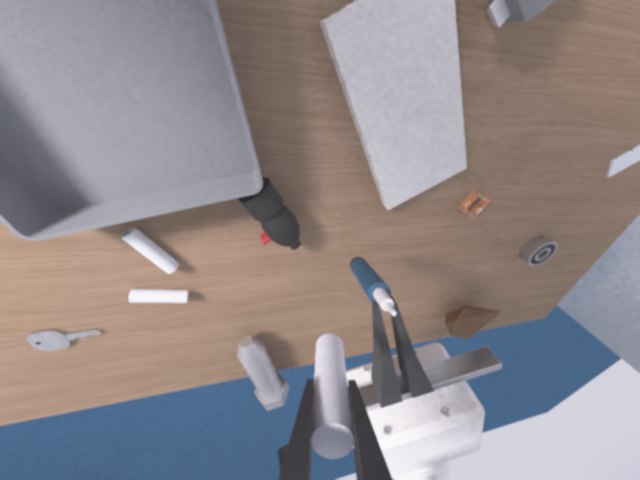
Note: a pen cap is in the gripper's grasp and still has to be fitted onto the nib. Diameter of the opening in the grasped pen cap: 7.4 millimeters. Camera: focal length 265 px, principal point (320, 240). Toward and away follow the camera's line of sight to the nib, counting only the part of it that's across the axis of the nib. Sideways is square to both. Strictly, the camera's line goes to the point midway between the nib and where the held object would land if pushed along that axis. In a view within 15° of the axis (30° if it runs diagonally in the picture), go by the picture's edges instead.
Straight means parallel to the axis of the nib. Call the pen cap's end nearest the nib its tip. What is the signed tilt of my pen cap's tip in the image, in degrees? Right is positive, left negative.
4°
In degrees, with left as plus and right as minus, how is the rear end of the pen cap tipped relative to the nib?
+4°
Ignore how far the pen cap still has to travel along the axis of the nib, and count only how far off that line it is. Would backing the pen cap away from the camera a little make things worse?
Yes
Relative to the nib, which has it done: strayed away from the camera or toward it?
away
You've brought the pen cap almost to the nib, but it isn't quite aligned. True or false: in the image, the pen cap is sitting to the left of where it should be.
True
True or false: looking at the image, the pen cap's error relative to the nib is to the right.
False
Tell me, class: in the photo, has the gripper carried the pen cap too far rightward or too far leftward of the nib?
It has carried it too far leftward.
